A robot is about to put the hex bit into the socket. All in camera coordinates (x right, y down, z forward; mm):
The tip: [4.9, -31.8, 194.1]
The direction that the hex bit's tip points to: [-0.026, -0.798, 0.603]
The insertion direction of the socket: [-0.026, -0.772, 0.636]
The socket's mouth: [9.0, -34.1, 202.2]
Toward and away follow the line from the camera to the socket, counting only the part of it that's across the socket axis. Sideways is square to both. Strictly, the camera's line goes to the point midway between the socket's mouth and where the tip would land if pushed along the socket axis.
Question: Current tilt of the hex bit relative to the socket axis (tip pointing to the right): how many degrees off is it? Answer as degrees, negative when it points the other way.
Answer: +0.2

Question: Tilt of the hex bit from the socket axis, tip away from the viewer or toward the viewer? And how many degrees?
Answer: toward, 2.4 degrees

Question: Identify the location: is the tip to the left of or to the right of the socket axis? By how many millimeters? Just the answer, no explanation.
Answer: left, 3.9 mm

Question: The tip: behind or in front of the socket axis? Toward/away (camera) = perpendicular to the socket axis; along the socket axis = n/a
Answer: in front
